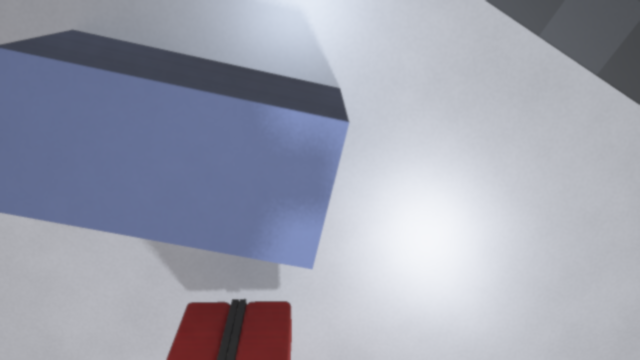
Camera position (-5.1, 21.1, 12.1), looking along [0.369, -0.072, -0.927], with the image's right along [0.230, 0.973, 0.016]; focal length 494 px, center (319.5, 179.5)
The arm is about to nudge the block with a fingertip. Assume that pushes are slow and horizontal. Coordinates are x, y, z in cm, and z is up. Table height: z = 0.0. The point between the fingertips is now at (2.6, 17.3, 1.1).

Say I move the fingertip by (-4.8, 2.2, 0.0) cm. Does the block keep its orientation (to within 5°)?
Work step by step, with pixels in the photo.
The push goes from (240, 317) to (273, 129).
In the photo, it goes mostly up.
The center of mass is at (186, 143). Projected to the push's height, it's at (190, 137).
The push's line passes right of the center of mass.
Pushing up, right of the center of mass, turns it counterclockwise.
Answer: No
